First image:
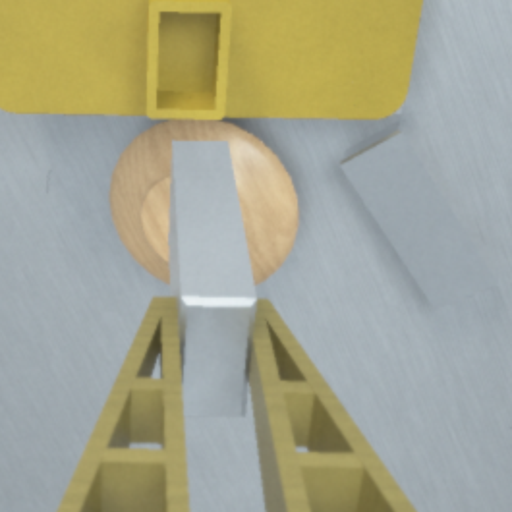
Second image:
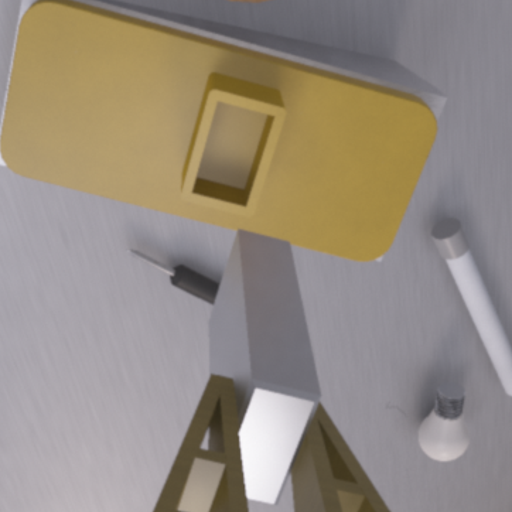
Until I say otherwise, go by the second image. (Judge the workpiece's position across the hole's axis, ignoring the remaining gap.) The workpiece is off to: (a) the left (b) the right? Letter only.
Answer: b
